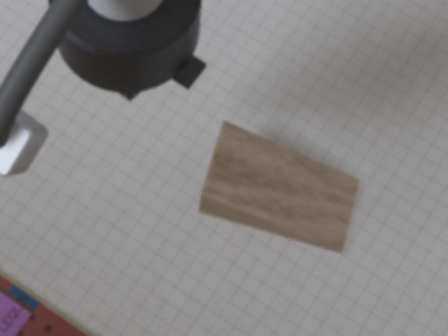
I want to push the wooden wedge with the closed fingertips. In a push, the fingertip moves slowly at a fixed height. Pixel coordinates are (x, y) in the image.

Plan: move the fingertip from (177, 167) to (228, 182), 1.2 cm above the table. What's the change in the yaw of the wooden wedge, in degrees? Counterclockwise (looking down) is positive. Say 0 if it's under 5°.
0
